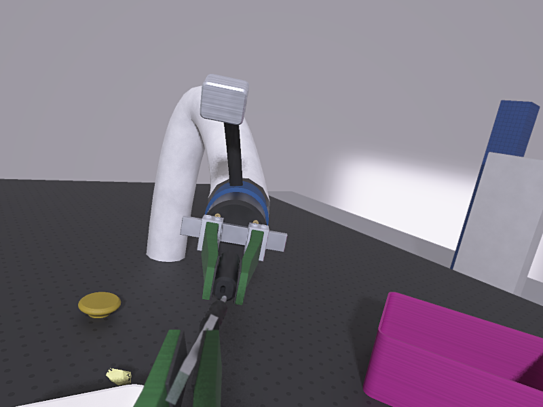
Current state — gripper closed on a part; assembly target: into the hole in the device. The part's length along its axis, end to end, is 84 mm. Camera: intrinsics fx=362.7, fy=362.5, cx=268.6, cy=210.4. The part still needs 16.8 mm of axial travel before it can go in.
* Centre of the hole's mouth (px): [222, 289]
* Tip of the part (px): [223, 299]
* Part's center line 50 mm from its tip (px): [202, 339]
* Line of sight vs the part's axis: 20°
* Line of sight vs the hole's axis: 25°
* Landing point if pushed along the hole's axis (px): [225, 286]
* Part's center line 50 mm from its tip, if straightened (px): [213, 358]

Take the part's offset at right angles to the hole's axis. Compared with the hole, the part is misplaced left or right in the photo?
Right

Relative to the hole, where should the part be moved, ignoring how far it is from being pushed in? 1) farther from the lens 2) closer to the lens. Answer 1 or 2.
1

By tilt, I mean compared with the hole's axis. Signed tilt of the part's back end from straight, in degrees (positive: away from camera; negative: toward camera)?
-8°

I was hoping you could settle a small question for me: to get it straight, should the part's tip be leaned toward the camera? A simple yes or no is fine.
Yes

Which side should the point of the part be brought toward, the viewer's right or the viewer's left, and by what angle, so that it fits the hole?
The viewer's left, 6°

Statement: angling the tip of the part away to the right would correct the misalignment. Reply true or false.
false

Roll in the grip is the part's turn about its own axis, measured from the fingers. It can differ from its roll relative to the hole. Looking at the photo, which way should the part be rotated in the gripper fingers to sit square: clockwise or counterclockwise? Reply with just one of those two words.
counterclockwise

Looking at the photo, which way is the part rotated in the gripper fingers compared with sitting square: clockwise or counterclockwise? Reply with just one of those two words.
clockwise

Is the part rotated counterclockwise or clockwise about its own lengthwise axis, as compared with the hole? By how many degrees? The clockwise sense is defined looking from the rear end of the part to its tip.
Hard to tell from this view: probably between 22° clockwise and 9° counterclockwise. I'd look again from closer, or from another side.
